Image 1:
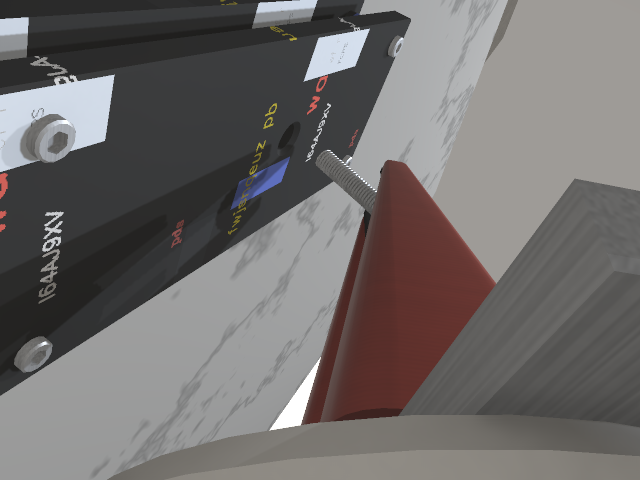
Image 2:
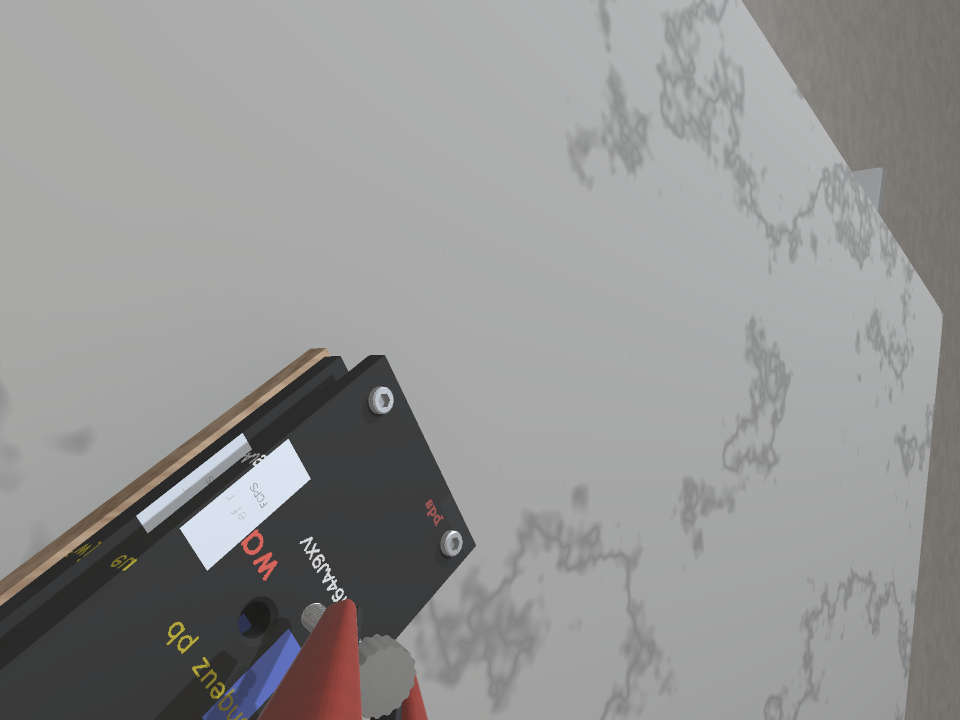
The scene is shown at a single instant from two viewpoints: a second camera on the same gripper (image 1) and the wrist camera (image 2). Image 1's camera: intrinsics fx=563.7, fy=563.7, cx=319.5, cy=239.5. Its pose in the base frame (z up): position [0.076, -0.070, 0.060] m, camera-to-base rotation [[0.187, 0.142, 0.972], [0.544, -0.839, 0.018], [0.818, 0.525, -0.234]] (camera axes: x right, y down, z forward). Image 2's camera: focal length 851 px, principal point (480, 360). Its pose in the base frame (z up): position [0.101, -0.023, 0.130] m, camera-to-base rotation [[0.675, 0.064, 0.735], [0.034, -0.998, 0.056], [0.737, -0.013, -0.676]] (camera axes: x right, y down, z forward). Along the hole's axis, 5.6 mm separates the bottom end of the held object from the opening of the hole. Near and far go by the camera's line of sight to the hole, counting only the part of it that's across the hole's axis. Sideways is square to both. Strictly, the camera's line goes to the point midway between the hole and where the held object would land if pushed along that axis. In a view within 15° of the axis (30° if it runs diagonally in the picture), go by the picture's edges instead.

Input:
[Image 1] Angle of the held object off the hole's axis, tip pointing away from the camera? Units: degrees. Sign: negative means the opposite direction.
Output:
12.3
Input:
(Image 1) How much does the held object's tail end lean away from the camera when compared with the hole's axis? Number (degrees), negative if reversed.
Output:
-12.3
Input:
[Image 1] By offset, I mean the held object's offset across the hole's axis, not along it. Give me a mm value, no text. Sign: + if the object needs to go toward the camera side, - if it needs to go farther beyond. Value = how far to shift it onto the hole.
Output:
5.7
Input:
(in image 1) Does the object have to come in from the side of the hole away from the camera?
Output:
Yes
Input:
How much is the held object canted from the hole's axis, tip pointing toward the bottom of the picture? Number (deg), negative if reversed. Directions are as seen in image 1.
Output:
-9.2
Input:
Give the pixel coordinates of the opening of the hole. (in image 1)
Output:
(289, 138)
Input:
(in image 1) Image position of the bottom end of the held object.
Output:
(322, 157)
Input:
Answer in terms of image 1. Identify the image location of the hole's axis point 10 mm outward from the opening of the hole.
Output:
(334, 166)
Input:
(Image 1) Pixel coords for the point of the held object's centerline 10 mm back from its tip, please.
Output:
(358, 189)
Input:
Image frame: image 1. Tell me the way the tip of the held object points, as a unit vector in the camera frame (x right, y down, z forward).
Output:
[-0.65, -0.64, 0.41]
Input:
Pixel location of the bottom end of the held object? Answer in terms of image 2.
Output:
(313, 615)
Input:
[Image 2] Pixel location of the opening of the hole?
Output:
(258, 621)
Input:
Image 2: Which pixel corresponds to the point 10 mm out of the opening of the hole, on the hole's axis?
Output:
(298, 635)
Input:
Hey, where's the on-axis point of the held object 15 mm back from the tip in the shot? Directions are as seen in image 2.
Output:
(361, 661)
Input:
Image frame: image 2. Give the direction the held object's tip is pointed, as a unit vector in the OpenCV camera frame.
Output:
[-0.58, -0.16, 0.80]
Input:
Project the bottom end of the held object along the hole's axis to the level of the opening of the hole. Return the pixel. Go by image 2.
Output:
(290, 608)
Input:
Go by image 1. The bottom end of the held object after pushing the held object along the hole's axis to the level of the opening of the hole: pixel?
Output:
(299, 143)
